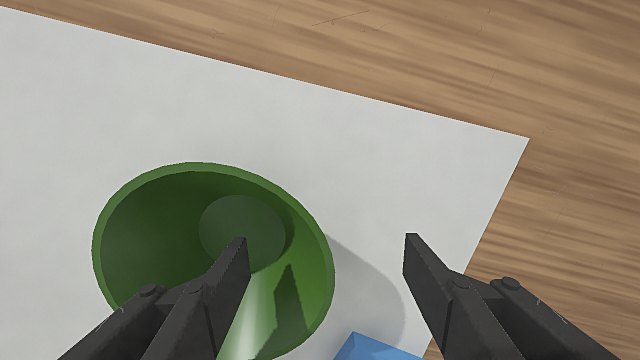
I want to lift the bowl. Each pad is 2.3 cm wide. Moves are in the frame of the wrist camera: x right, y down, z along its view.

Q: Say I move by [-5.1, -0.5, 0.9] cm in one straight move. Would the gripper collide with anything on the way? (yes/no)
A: yes

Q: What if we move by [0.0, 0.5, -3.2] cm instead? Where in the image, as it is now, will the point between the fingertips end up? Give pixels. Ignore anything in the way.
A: [328, 300]

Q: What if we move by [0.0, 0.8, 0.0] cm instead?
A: [325, 273]
